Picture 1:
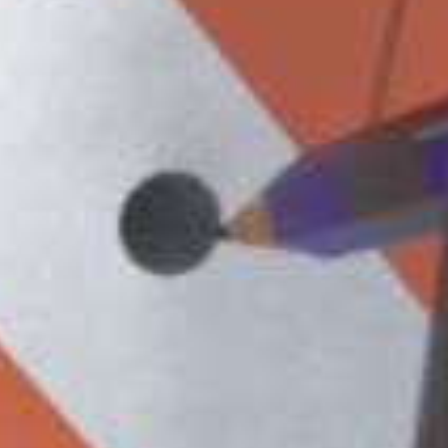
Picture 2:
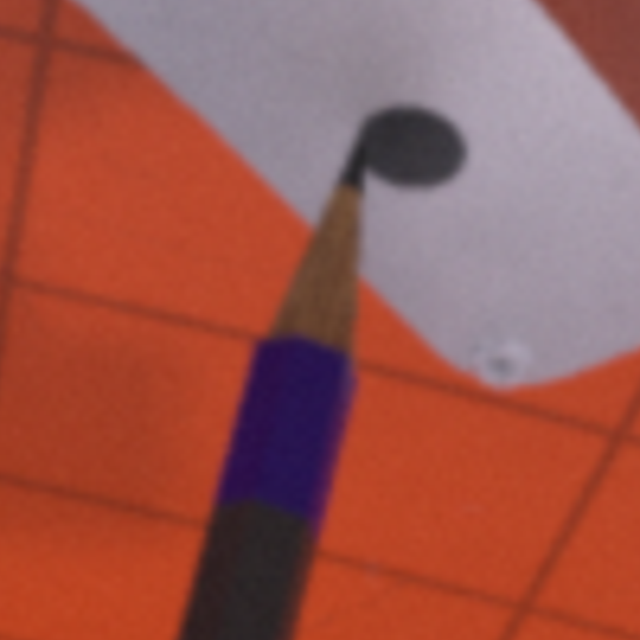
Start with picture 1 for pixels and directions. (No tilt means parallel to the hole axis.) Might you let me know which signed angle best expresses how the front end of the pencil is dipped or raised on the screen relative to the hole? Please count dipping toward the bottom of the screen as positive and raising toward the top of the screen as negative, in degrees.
+15.3°
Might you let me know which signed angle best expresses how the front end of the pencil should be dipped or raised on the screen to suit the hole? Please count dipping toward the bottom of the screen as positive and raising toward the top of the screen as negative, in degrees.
-15.3°
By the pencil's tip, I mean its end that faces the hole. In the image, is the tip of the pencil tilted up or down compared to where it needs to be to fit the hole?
down
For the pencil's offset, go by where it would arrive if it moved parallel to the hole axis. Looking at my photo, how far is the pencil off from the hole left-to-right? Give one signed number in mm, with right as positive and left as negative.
+4.6 mm
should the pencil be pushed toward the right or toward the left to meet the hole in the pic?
toward the left
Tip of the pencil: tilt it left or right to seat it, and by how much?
Right by 6.4°
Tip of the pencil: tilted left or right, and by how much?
Left by 6.4°
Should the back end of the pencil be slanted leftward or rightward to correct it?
It should be slanted leftward.
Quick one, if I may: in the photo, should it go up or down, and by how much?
Up, 1.2 mm
